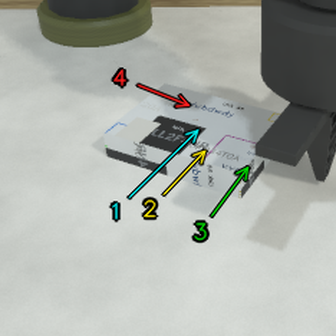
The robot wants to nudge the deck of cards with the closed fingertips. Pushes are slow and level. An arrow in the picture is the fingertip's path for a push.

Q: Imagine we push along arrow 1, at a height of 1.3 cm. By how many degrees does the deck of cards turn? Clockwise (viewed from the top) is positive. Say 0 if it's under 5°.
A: 0
